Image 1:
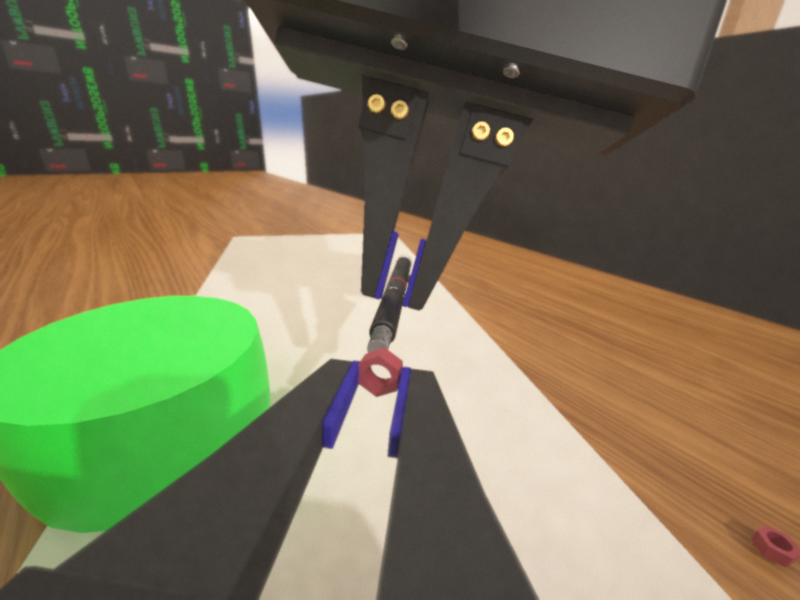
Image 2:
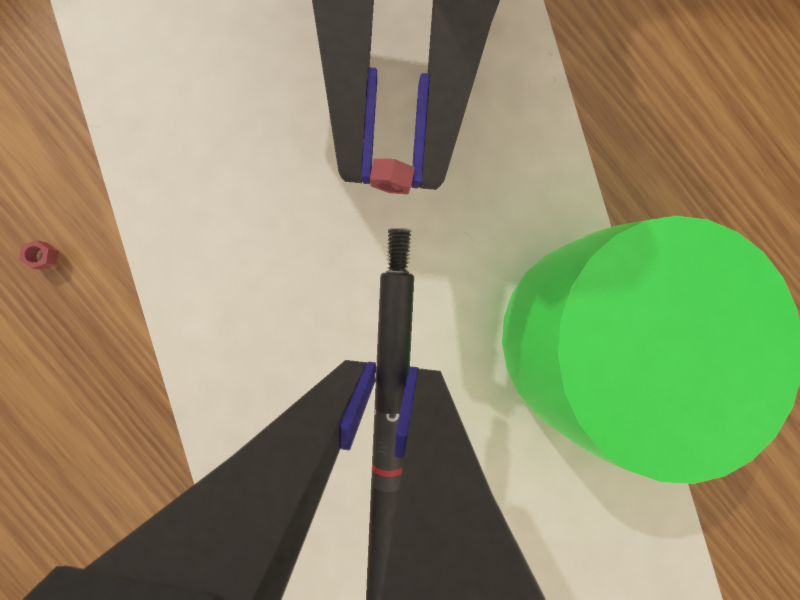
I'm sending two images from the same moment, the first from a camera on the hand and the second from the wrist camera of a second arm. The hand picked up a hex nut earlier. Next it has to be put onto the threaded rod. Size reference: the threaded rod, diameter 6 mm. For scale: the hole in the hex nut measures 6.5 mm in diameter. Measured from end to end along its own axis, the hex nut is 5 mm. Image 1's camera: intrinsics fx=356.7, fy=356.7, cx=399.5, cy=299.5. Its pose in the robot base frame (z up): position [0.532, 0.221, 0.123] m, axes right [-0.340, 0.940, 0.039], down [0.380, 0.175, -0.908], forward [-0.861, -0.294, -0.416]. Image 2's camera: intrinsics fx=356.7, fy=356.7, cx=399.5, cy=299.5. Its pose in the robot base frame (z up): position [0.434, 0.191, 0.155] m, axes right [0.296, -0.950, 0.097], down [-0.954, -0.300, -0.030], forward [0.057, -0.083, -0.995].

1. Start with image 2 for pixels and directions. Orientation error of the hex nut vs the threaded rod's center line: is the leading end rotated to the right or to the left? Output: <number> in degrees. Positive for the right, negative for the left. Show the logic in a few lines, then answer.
Leading end at (389, 188)
10 mm back along its center line: (397, 146)
If it were straight, that would be at (391, 145)
The difference has a component of 6.1 px to the right
At about 4.22 px/mm, that's 6.1 / 4.22 = 1.4 mm
Its back end leans asin(1.4 / 10) = 8° that way, so its leading end points to the left
=> -8
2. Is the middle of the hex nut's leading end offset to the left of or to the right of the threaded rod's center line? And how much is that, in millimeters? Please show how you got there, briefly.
Leading end at (389, 188), threaded rod at (399, 229)
Gap along the axis ≈ 9.6 mm
Pushed straight on, it lands at (387, 228)
Its miss has a component of 11.8 px to the left
Scale that way ≈ 4.15 px/mm
Offset = 11.8 / 4.15 = 2.8 mm
=> left, 2.8 mm
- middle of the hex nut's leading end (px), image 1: (383, 366)
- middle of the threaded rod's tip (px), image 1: (377, 349)
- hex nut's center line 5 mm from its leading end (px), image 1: (377, 377)
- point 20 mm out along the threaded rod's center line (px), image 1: (364, 391)
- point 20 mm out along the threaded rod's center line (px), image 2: (403, 144)
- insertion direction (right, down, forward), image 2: [-0.05, 1.00, 0.06]
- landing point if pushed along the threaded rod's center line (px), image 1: (387, 349)
